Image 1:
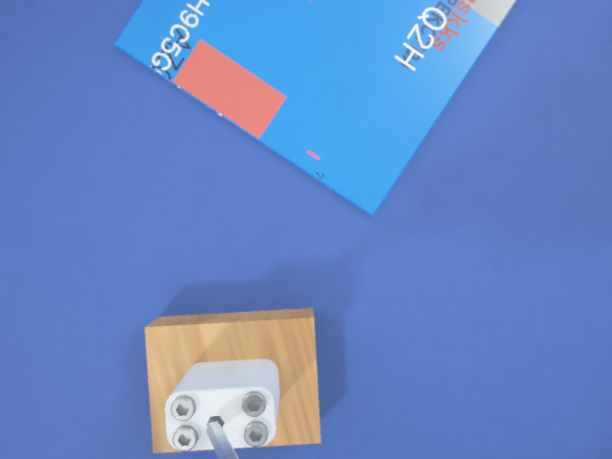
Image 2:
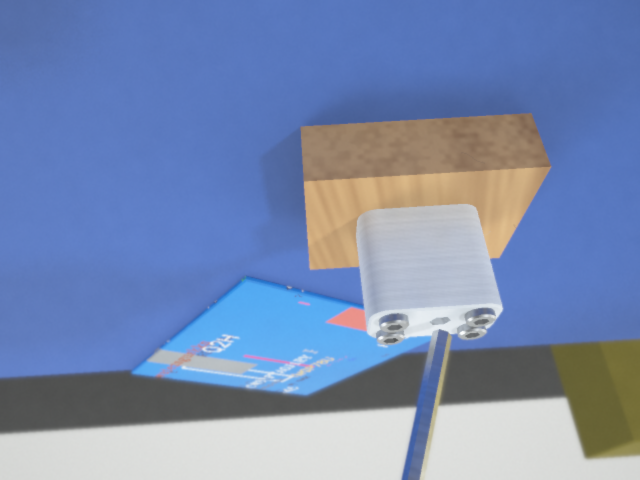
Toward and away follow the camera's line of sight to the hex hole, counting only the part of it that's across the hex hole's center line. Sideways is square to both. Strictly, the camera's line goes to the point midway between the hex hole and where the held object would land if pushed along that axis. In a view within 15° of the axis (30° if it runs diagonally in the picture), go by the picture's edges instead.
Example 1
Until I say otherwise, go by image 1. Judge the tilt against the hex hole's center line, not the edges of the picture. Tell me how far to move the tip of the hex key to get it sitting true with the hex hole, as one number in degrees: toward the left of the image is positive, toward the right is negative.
-19.6°
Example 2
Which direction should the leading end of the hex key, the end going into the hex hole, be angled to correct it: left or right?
right
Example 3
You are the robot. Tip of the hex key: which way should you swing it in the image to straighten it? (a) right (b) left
a
